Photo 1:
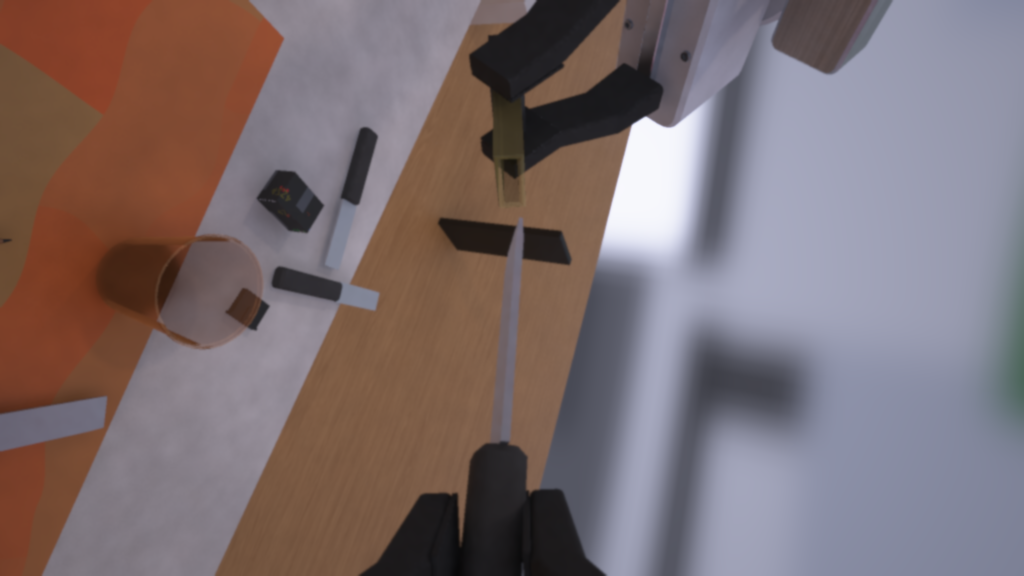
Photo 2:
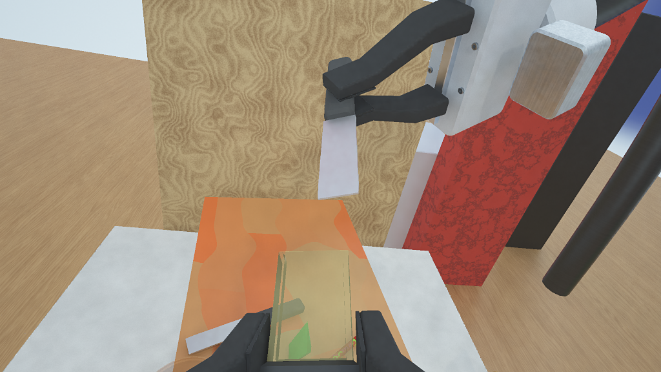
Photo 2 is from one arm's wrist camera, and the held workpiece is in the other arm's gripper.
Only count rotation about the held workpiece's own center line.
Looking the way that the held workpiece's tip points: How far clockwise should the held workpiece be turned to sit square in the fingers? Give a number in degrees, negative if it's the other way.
-13
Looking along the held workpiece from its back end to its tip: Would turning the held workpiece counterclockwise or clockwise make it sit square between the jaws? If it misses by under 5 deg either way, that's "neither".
Counterclockwise
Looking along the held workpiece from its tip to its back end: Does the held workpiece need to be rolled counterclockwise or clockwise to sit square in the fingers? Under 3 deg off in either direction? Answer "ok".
Clockwise
